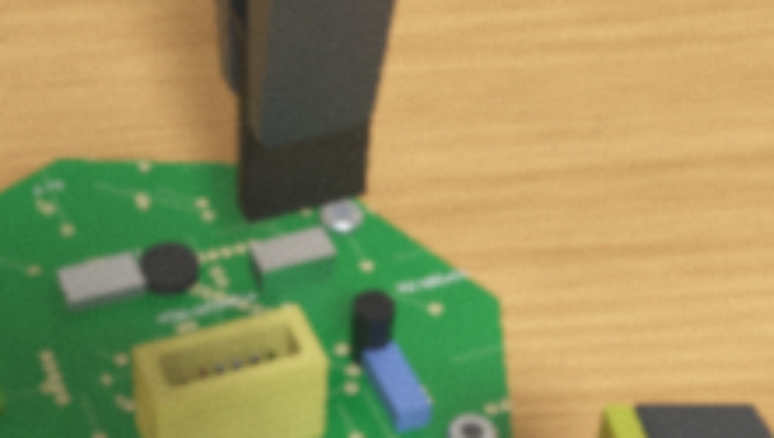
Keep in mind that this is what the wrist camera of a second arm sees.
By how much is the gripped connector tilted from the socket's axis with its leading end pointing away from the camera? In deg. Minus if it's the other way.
0
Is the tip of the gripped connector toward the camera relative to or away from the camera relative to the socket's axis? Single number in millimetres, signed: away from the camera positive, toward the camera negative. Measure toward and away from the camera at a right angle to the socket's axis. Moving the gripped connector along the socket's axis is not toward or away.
24.1
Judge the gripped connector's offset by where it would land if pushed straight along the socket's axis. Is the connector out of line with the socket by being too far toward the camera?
No
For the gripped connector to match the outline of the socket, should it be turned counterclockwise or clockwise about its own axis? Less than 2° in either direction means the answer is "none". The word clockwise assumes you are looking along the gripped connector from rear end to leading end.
none
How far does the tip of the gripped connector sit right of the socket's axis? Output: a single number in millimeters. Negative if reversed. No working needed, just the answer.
7.9
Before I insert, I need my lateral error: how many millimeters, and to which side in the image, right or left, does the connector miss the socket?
7.9 mm, right
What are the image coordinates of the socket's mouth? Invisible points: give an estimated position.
(228, 354)
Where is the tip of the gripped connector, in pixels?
(301, 200)
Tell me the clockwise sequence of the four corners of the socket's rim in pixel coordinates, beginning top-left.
(153, 356), (287, 321), (304, 352), (168, 389)
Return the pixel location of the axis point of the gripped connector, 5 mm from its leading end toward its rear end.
(302, 168)
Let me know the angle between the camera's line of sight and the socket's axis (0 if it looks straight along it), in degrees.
42°
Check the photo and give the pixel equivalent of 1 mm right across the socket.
9.2
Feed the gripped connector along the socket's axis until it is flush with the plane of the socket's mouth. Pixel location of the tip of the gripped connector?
(301, 205)
